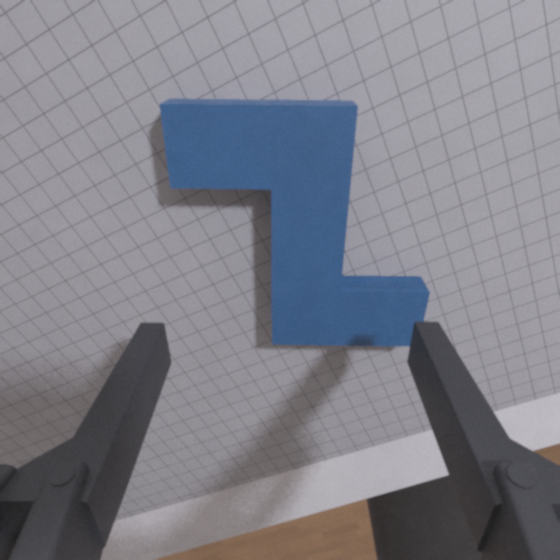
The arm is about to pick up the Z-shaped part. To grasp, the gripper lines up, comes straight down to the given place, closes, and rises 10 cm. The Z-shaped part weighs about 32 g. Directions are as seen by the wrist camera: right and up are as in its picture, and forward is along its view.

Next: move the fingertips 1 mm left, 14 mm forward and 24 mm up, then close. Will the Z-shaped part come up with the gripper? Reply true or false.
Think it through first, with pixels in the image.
Open fingertips: (175, 263) and (393, 262)
Their height above the table: 8 mm
Way in: clear.
The fingers overlap it by 3 mm from their tips.
Width at the pads: 23 mm
Once gripped, the pads press on it head-on.
Weight: about 32 g
Center of mass: (307, 236), 8 mm horizontally from the middle of where it's gripped
The pads can hold that.
Answer: true
